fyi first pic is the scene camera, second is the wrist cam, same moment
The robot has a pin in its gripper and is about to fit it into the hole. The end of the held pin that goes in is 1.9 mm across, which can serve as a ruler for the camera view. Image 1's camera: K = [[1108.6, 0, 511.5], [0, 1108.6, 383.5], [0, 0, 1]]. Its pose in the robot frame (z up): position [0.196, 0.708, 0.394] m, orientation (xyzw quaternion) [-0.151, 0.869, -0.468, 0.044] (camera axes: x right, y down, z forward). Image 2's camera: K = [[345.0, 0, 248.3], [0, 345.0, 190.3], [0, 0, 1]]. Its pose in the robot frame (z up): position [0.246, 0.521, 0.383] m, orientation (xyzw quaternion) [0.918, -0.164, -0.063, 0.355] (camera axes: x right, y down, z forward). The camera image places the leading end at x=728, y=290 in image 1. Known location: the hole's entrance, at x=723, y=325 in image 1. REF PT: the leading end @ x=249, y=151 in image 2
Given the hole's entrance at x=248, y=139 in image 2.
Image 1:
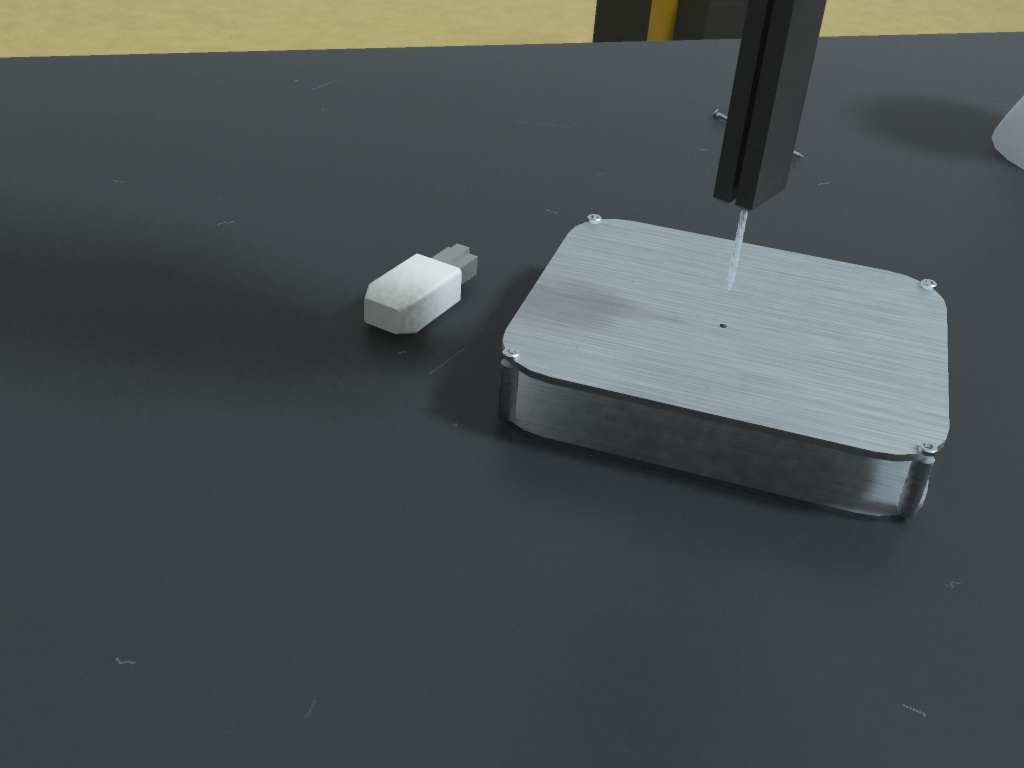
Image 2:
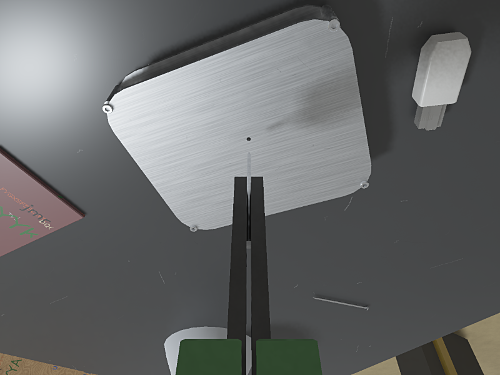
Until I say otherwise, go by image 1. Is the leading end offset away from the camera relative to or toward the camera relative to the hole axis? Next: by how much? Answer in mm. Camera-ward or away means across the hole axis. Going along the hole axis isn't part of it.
toward, 0.5 mm

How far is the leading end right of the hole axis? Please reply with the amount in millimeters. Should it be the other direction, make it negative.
-0.4

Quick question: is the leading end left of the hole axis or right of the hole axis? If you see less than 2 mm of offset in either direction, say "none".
none

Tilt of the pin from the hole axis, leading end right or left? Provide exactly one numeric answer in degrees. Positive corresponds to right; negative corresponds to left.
-0.1

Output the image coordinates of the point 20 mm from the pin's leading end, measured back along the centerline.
x=741, y=225

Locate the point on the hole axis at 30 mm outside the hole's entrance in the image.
x=742, y=230

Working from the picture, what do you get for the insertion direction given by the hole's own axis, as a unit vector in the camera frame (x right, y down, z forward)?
[-0.07, 0.83, 0.56]

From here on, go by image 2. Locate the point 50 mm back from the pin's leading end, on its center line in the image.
x=248, y=230

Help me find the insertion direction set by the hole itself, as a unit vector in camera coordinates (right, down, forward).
[0.00, -0.67, 0.74]

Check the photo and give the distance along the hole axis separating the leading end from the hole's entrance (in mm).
11.8 mm

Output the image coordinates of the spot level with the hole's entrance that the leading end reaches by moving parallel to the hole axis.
x=249, y=138

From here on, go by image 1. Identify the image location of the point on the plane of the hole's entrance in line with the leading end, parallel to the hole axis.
x=721, y=326
